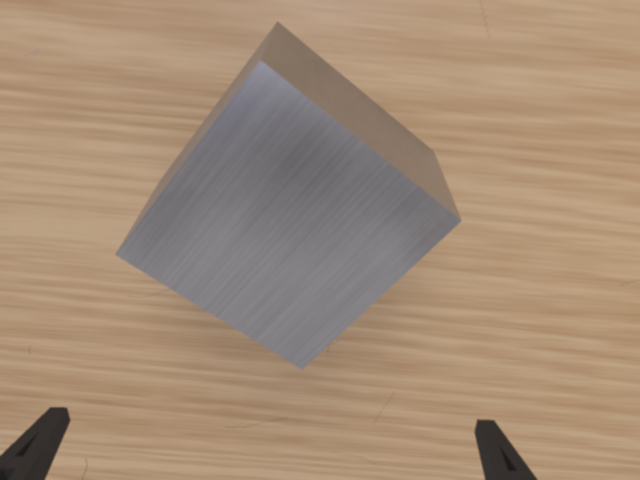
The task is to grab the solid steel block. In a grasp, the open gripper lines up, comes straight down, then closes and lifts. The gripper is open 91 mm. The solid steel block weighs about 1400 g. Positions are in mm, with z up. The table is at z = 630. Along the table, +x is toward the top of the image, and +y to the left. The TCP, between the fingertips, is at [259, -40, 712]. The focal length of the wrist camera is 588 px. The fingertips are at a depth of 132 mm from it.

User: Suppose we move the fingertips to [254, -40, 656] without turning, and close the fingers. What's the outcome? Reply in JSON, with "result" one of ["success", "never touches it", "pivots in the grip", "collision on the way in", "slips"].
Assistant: {"result": "slips"}
